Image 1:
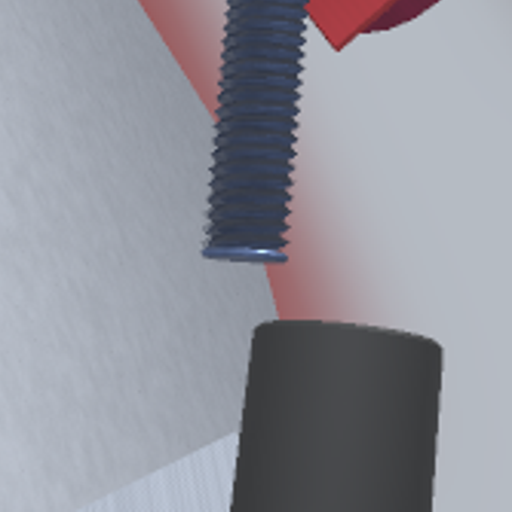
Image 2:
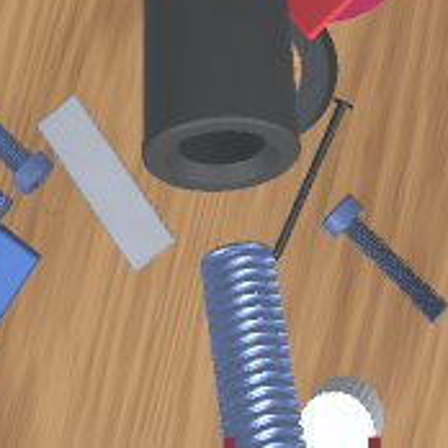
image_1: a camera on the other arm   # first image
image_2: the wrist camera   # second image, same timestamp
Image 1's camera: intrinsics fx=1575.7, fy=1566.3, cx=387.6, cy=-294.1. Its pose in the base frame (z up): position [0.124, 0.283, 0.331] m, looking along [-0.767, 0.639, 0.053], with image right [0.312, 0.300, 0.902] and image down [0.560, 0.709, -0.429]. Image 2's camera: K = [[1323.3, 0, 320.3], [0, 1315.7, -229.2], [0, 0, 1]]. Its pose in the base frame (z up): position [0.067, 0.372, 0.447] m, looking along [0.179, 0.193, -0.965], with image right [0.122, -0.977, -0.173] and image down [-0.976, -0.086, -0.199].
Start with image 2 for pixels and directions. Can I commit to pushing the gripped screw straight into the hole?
Not yet. Swing the gripped screw's tail end 6 deg left, pivoting on its tip. Move the gripped screw 1.0 mm left and 10.6 mm to the near side. Then push it straight in.
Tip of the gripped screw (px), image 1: (244, 259)
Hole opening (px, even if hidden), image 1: (348, 335)
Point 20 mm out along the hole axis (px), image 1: (372, 100)
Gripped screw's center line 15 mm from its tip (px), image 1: (259, 87)
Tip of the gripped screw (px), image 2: (236, 256)
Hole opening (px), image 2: (222, 158)
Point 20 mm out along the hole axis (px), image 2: (230, 363)
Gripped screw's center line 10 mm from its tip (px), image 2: (251, 354)
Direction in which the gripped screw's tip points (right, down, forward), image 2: [-0.19, -0.72, 0.67]
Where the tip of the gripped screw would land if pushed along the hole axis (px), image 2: (234, 203)
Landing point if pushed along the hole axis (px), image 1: (234, 330)
